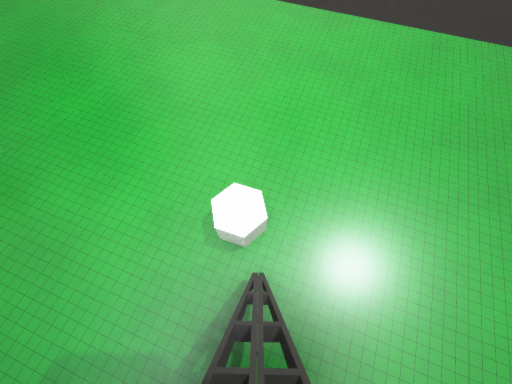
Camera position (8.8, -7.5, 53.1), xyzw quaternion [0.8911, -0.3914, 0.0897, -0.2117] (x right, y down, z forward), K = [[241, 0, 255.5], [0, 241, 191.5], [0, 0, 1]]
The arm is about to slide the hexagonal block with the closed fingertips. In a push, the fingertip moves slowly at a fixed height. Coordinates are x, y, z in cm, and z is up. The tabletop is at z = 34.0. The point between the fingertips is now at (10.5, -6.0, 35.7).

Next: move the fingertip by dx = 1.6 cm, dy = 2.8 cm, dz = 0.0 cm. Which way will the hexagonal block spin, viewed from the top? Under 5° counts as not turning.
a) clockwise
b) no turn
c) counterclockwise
b

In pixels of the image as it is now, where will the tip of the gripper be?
(245, 232)

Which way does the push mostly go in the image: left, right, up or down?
up

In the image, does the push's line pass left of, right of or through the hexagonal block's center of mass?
Through it

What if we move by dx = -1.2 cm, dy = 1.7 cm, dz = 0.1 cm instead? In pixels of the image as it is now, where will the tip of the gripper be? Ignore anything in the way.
(228, 271)

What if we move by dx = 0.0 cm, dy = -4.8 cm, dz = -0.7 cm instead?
(312, 329)
